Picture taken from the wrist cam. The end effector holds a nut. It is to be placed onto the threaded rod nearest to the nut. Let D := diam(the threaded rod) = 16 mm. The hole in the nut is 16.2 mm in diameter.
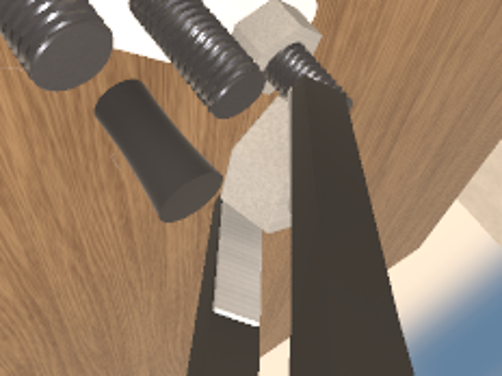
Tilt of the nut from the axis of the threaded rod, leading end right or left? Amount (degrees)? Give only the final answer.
left, 15°
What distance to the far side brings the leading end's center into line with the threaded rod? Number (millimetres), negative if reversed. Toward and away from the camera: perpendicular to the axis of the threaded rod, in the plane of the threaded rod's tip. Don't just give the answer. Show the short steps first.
Leading end at [262, 147], threaded rod at [240, 97]
Gap along the axis ≈ 14.6 mm
Pushed straight on, it lands at [224, 101]
Its miss has a component of 6.9 px to the near side
Scale that way ≈ 1.94 px/mm
Offset = 6.9 / 1.94 = 3.6 mm
Answer: 3.6
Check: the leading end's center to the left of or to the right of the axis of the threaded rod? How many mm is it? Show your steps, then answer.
Leading end at [262, 147], threaded rod at [240, 97]
Gap along the axis ≈ 14.6 mm
Pushed straight on, it lands at [224, 101]
Its miss has a component of 14.9 px left
Scale that way ≈ 4.34 px/mm
Offset = 14.9 / 4.34 = 3.4 mm
Answer: left, 3.4 mm
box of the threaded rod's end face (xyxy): [214, 73, 265, 119]
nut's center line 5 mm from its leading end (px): [279, 159]
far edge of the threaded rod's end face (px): [248, 107]
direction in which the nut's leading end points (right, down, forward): [-0.76, -0.55, 0.34]
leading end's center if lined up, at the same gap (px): [277, 142]
